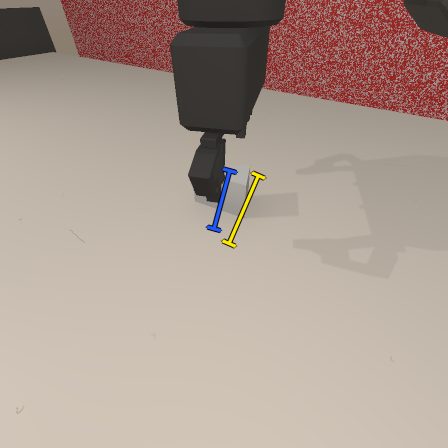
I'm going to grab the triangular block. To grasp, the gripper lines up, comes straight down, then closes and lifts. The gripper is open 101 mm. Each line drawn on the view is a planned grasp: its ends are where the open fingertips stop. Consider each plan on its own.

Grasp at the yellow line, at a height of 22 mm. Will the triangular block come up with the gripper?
No.

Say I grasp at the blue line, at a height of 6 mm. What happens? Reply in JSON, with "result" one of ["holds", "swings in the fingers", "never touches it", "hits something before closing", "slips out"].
{"result": "holds"}
